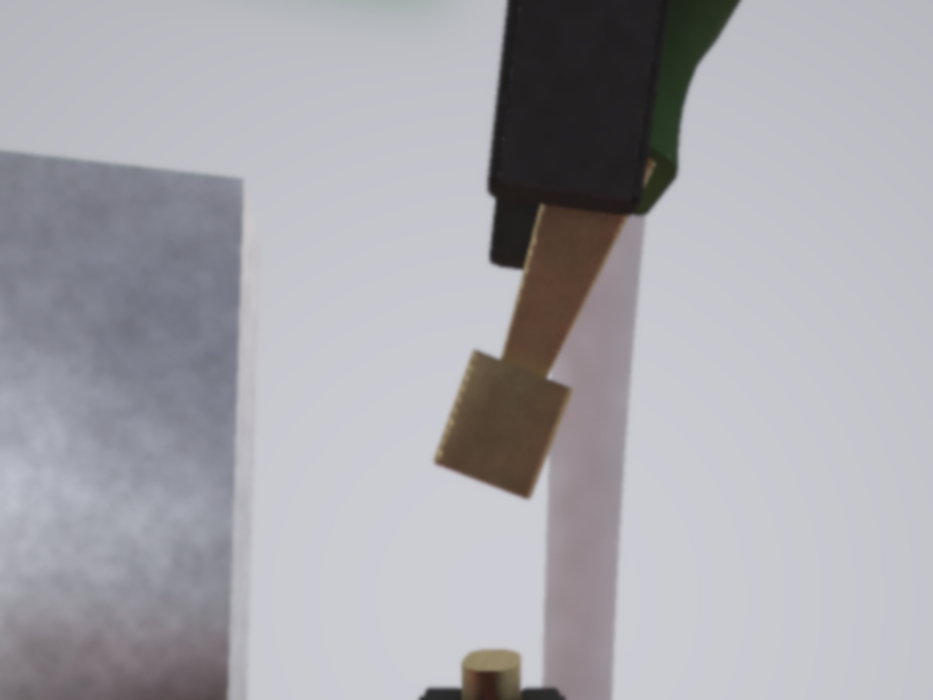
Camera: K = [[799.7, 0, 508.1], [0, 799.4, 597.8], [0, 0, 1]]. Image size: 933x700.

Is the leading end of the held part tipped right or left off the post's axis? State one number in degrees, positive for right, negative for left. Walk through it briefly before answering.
Leading end at [482, 476]
30 mm back along its center line: [553, 287]
If it were straight, that would be at [481, 273]
The difference has a component of 71.7 px right
At about 6.71 px/mm, that's 71.7 / 6.71 = 10.7 mm
Its rear end leans asin(10.7 / 30) = 21° that way, so its leading end points left
=> -21
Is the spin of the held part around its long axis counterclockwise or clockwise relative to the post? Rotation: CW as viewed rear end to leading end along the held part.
Counterclockwise
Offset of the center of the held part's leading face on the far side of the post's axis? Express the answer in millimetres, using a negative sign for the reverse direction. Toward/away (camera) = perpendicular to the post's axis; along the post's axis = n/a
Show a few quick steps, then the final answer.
Leading end at [482, 476], post at [491, 659]
Gap along the axis ≈ 30.0 mm
Pushed straight on, it lands at [483, 660]
Its miss has a component of 1.3 px towards the camera
Scale that way ≈ 1.69 px/mm
Offset = 1.3 / 1.69 = 0.8 mm
=> -0.8
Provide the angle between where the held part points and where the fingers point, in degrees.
14°
